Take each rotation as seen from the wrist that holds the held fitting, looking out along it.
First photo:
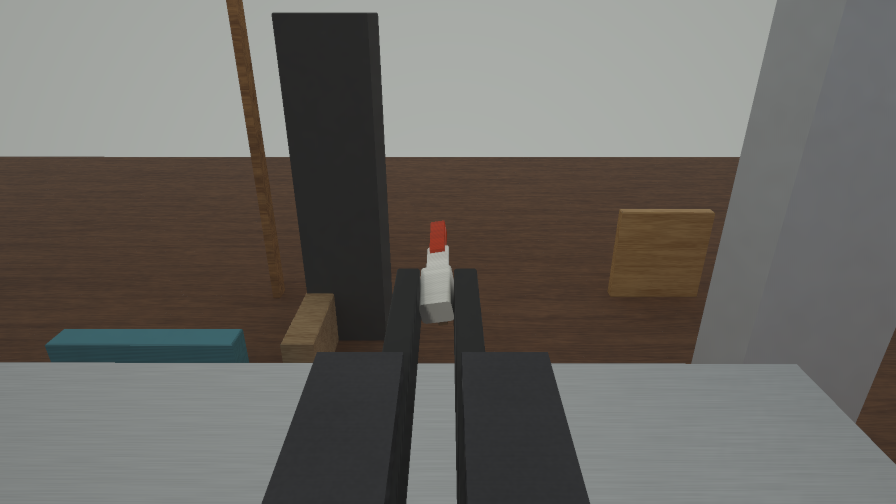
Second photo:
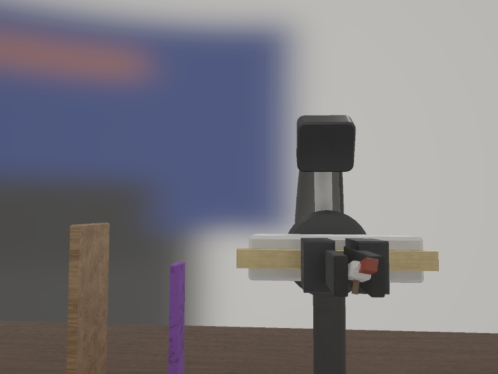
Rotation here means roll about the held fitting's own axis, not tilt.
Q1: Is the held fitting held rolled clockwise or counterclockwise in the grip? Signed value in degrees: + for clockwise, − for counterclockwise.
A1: -10

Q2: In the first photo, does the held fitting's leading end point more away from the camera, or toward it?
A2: away

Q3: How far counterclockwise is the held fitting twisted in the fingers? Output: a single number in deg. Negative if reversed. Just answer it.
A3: 10
